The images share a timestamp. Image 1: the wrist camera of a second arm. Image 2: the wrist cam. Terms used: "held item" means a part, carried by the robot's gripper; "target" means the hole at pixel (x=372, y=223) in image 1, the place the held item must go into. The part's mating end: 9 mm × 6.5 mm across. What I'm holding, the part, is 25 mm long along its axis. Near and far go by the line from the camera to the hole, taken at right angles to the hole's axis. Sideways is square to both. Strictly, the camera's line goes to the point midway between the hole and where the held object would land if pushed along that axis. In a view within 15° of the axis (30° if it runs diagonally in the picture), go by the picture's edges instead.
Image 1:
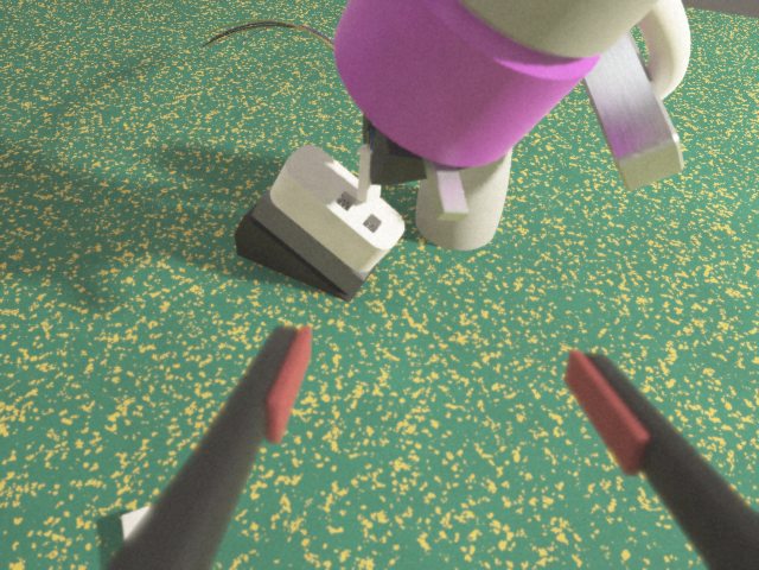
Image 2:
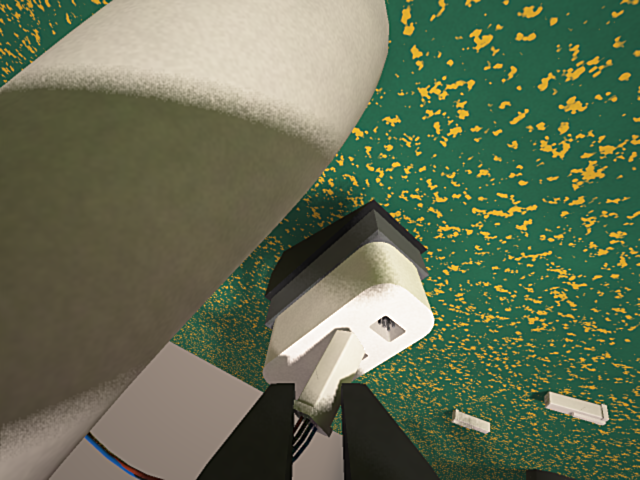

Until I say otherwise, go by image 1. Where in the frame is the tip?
(368, 198)

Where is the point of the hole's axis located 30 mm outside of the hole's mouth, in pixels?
(405, 184)

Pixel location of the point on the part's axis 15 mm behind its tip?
(370, 168)

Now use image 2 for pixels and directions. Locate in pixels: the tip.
(351, 340)

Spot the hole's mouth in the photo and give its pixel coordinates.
(387, 329)

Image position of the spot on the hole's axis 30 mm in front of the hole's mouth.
(405, 431)

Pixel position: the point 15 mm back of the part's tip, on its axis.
(327, 386)

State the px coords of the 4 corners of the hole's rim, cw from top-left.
(368, 326), (385, 314), (407, 331), (389, 342)

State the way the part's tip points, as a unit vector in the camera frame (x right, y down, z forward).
[0.49, -0.63, 0.60]

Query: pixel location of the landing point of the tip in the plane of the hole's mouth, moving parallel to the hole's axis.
(351, 331)

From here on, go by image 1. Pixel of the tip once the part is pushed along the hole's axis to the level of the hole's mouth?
(364, 202)

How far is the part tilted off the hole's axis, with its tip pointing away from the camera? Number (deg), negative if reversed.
-10

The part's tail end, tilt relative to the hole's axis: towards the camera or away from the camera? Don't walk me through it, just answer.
away

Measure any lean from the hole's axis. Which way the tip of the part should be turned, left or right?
It should be turned to the left.

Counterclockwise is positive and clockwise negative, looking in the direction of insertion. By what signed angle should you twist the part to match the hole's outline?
+20°

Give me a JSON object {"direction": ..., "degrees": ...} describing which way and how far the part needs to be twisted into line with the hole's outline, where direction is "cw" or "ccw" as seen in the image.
{"direction": "ccw", "degrees": 20}

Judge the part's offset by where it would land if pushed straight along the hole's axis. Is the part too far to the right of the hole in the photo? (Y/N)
N

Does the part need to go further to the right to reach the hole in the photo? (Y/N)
Y

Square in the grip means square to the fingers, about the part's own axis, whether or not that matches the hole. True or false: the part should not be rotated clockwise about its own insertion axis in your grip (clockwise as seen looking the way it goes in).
False

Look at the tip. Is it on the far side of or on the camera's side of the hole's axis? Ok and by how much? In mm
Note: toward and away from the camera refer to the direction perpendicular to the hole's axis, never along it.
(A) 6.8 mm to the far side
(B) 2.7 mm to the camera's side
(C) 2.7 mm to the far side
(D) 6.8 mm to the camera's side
A

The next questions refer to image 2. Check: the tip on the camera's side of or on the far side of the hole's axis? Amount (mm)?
0.1 mm to the far side
